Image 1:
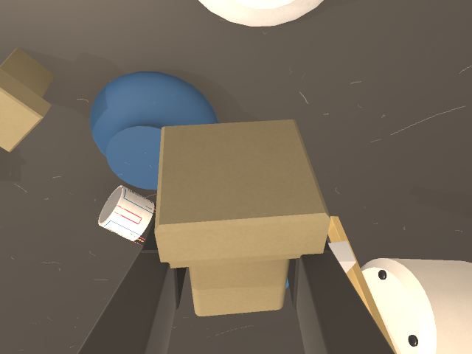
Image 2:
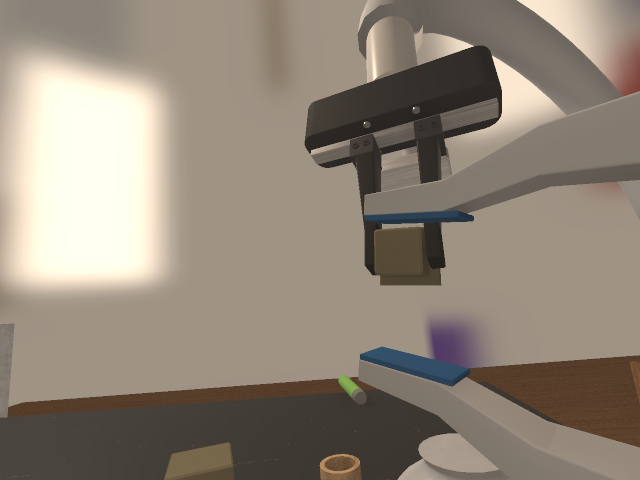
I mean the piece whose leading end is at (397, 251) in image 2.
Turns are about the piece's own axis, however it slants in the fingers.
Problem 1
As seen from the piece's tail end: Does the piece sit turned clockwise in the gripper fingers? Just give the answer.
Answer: no
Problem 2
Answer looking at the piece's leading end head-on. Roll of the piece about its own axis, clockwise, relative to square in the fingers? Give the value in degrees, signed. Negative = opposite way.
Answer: 5
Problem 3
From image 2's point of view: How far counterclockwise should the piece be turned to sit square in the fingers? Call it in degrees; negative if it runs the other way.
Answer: 5
